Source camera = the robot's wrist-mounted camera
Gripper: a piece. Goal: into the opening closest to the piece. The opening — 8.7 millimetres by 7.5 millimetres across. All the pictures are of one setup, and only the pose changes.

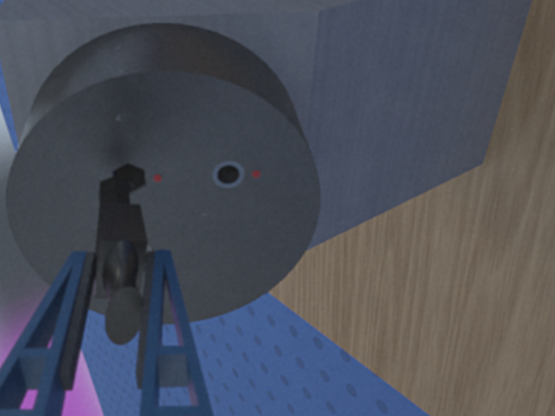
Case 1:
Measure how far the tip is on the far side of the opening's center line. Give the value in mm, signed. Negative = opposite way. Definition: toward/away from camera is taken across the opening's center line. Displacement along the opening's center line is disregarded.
-1.7

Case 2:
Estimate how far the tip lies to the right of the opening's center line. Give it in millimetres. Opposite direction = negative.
-3.7

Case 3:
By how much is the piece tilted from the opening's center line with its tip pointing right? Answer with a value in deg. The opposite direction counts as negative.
-6
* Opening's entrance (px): (129, 178)
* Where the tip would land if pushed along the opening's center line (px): (114, 171)
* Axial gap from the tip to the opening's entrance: 6.9 mm

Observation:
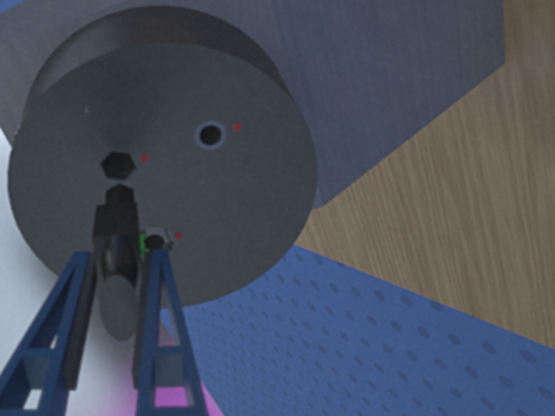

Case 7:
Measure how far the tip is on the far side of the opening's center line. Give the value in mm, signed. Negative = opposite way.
1.5

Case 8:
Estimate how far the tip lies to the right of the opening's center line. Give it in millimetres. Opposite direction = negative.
0.6

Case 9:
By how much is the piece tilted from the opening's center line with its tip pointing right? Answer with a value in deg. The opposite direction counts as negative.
0
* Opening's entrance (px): (118, 166)
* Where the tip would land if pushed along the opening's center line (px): (120, 171)
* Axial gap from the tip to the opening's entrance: 11.4 mm

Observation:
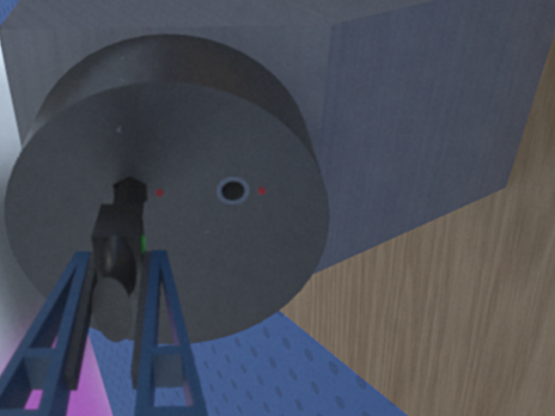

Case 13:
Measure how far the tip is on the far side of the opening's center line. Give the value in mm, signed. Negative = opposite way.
0.0

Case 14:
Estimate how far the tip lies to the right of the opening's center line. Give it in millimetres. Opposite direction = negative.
0.0

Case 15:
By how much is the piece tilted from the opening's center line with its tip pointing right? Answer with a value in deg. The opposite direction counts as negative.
0
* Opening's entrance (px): (130, 192)
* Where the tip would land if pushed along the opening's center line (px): (130, 192)
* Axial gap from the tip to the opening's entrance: 0.6 mm
